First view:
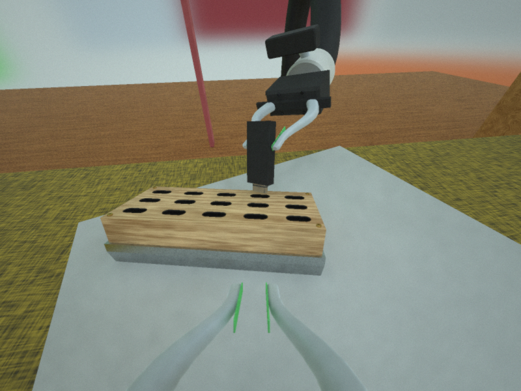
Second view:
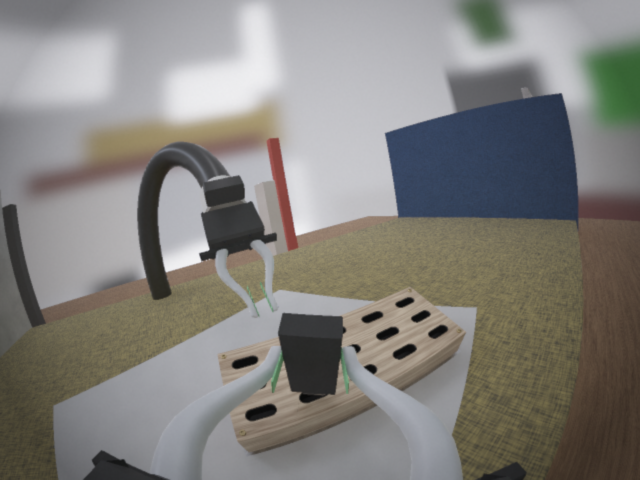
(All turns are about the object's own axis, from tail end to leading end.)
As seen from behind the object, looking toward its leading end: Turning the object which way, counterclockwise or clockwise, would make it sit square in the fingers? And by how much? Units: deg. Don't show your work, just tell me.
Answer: Counterclockwise, 4°
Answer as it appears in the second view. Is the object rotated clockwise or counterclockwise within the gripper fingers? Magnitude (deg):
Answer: Clockwise, 4°
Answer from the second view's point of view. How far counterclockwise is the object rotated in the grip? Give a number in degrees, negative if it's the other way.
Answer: -4
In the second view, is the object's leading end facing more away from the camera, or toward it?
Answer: Away
